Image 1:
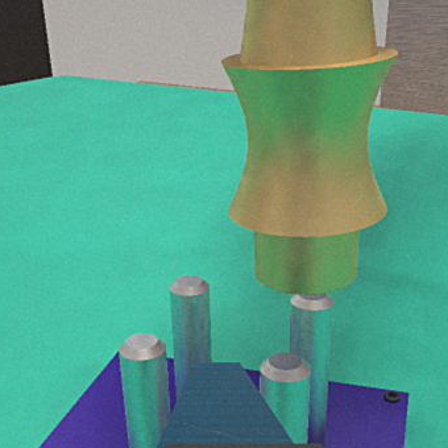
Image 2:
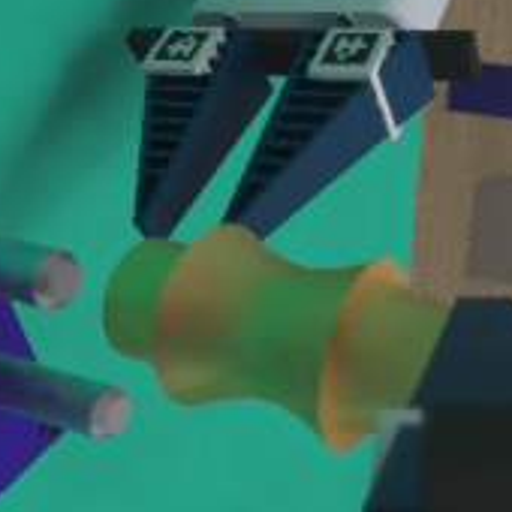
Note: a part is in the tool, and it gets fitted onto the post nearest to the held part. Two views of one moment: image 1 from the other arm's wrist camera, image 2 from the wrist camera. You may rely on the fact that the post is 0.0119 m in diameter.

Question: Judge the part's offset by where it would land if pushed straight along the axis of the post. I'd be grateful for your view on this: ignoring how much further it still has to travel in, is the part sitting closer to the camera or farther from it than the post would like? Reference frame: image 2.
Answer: closer

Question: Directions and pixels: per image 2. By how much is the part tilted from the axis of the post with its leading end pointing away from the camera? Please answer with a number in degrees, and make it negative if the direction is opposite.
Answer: -1

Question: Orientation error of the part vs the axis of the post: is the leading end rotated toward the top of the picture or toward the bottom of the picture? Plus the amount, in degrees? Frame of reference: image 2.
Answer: 1 degree up

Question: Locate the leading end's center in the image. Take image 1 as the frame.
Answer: [305, 272]

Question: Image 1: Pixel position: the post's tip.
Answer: [285, 360]

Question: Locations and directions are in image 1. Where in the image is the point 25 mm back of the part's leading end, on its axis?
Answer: [306, 160]

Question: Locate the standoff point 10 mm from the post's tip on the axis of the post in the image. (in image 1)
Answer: [286, 323]

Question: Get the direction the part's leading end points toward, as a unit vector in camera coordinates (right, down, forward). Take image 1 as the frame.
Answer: [0.07, 0.88, 0.47]

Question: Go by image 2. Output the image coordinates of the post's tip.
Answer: [66, 282]

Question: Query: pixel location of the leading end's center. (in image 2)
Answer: [145, 297]

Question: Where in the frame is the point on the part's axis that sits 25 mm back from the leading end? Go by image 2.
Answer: [264, 327]

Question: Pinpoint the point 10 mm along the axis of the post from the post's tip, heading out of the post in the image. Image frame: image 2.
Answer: [106, 292]

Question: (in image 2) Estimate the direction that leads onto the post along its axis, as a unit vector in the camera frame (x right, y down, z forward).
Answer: [-0.93, -0.17, 0.32]

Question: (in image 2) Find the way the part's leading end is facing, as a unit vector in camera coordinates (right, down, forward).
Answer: [-0.93, -0.19, 0.30]

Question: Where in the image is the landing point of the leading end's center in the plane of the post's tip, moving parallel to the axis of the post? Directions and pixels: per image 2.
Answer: [52, 274]

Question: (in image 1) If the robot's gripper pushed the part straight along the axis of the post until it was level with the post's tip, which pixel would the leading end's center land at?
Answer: [301, 358]
